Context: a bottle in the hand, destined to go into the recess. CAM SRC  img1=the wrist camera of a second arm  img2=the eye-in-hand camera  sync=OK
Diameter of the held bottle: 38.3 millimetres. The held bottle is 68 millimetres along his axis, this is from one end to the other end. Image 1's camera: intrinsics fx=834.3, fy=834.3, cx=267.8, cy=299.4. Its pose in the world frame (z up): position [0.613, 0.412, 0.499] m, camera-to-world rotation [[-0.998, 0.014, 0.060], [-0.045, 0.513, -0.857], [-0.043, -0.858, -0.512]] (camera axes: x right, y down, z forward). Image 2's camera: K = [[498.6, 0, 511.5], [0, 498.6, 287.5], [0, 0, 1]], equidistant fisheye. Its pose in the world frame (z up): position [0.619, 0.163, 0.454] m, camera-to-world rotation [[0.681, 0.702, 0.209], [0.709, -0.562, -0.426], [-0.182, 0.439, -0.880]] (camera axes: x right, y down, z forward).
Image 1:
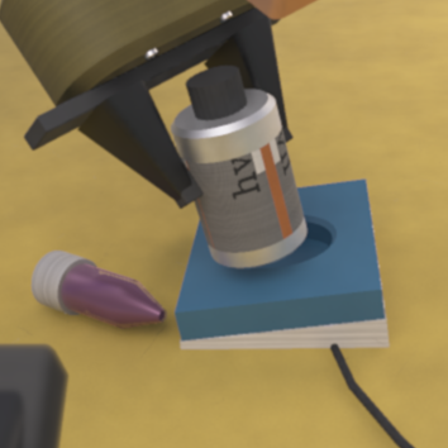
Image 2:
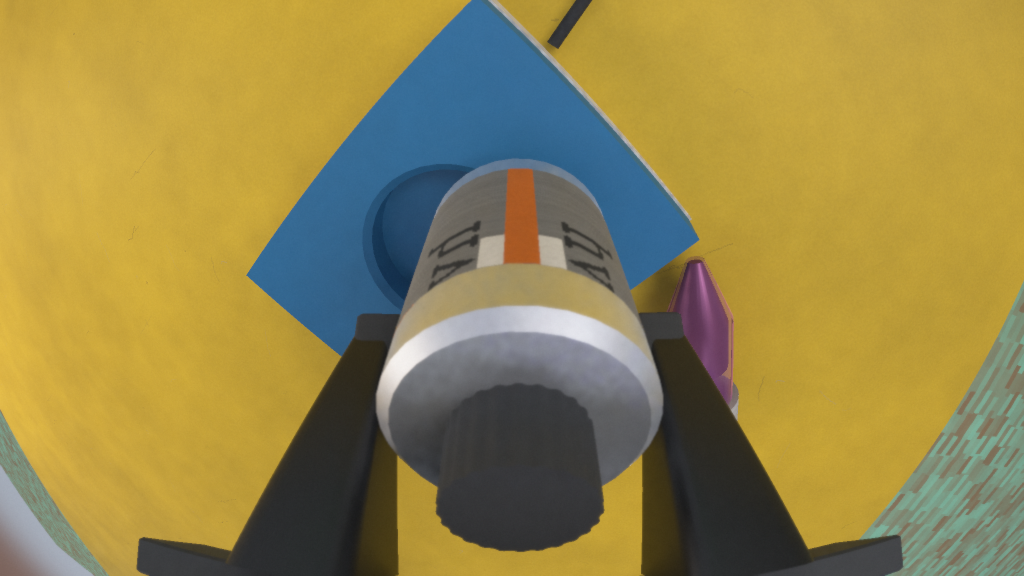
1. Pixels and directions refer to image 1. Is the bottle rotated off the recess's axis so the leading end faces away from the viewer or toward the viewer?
away
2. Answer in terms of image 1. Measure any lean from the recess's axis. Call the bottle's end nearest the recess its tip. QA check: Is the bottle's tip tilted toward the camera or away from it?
The tip is tilted 2° away from the camera.
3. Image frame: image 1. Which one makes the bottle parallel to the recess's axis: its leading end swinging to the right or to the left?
left
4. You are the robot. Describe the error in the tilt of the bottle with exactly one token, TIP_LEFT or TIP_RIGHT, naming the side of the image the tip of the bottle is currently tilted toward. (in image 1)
TIP_RIGHT
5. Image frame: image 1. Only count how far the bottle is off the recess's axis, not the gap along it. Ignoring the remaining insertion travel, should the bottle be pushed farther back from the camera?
Yes.
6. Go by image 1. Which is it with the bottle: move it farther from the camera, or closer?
Move it farther from the camera, 19 mm.
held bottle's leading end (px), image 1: x=259, y=244
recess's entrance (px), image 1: x=279, y=240
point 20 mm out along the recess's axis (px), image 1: x=272, y=195
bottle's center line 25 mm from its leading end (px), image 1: x=243, y=187
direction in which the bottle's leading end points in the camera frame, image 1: [0.24, 0.81, 0.54]
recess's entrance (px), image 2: x=450, y=254
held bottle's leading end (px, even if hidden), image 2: x=518, y=238
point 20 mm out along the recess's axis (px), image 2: x=431, y=296
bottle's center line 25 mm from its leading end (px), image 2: x=519, y=301
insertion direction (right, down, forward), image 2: [0.10, -0.52, 0.85]
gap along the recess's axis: 9 mm
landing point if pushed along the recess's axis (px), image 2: x=522, y=222
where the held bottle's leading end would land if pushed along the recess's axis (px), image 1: x=263, y=264
